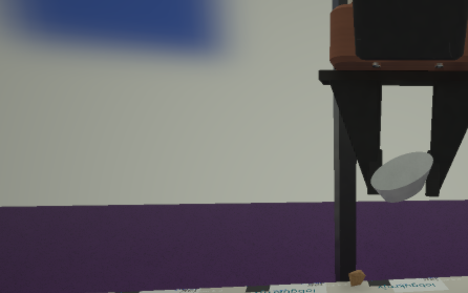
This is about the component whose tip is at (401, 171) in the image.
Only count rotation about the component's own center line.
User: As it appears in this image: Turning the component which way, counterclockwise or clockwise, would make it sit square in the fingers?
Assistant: clockwise

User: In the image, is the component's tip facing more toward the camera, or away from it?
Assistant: toward

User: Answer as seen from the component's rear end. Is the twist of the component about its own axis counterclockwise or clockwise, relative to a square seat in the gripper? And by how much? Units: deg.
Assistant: clockwise, 25.5°

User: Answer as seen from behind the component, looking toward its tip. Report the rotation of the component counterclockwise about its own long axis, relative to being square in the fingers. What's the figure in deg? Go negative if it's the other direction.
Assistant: -25.5

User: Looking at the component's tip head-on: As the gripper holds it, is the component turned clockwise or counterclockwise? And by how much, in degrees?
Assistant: counterclockwise, 25.5°
